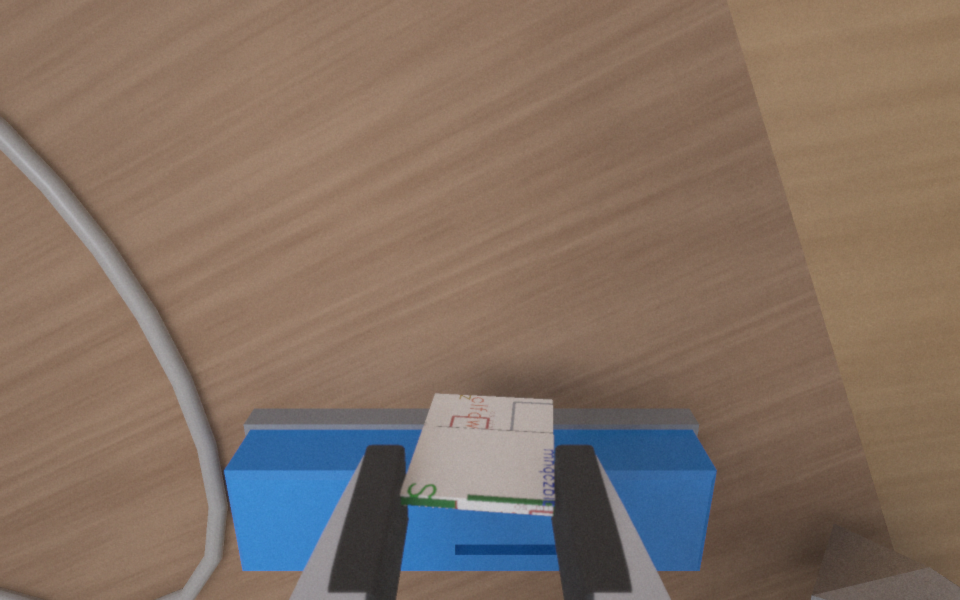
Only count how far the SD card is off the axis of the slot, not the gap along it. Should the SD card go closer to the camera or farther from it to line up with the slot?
Farther
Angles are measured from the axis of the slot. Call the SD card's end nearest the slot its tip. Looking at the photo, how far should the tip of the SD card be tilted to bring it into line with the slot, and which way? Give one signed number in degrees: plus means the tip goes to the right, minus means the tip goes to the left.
-6°
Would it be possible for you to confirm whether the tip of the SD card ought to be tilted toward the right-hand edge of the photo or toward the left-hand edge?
It ought to be tilted toward the left-hand edge.
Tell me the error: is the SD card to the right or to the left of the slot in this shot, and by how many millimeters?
To the left, 1.5 millimeters
